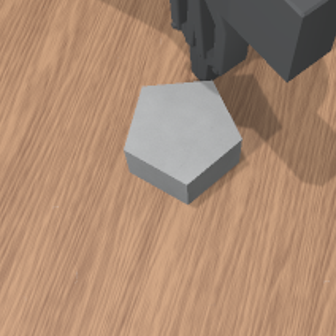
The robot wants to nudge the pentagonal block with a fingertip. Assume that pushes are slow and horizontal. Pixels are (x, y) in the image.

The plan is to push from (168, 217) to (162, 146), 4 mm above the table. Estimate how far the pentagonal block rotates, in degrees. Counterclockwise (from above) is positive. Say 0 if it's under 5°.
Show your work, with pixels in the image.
In the image, it goes mostly up.
The center of mass is at (182, 139). Projected to the push's height, it's at (182, 148).
The push's line passes left of the center of mass.
Pushing up, left of the center of mass, turns it clockwise.
Answer: -21
